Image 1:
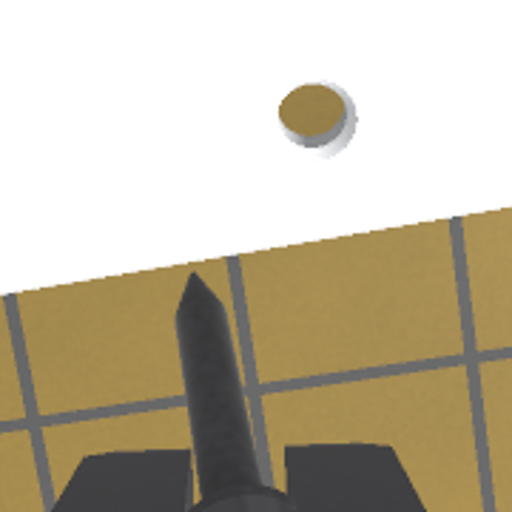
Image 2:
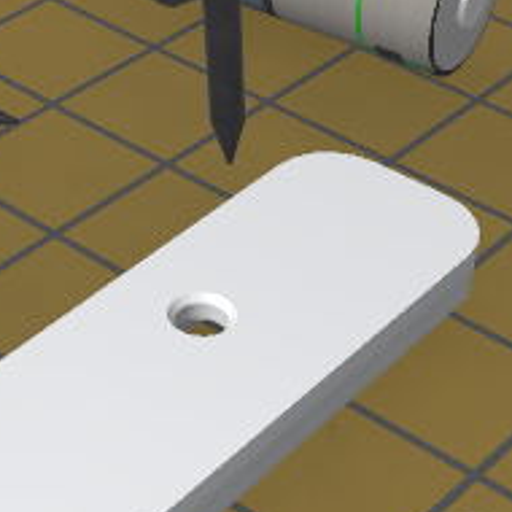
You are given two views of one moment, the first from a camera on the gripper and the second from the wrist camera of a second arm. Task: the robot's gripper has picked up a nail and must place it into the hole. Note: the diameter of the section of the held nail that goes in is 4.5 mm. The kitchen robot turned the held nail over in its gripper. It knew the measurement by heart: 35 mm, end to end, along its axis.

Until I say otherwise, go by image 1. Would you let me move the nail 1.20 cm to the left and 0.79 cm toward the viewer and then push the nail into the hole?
No. That move goes the wrong way. Tilt the nail's back end 6 deg to the left, pivoting on its leading end. Shift the nail 1.20 cm to the right and 0.79 cm toward the viewer. Then guide it straight in.
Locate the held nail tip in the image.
(193, 275)
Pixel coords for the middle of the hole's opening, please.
(312, 120)
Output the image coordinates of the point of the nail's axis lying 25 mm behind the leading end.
(225, 459)
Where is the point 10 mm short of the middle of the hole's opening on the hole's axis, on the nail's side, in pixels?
(319, 168)
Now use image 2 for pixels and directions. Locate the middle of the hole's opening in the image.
(202, 313)
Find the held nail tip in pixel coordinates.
(229, 163)
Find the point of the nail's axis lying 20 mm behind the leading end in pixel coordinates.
(222, 27)
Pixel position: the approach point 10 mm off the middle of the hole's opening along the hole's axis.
(204, 250)
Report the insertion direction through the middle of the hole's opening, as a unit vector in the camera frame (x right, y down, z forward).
[-0.04, 0.71, 0.71]
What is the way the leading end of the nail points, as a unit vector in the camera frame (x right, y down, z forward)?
[0.05, 0.65, 0.75]
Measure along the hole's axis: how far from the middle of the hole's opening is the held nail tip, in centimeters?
1.34 cm
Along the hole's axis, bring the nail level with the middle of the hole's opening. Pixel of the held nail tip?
(225, 247)
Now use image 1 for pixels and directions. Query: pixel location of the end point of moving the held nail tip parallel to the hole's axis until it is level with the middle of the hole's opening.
(195, 201)
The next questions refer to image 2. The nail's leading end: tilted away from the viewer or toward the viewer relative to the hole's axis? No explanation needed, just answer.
away
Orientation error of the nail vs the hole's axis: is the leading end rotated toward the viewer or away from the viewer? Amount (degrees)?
away, 4 deg
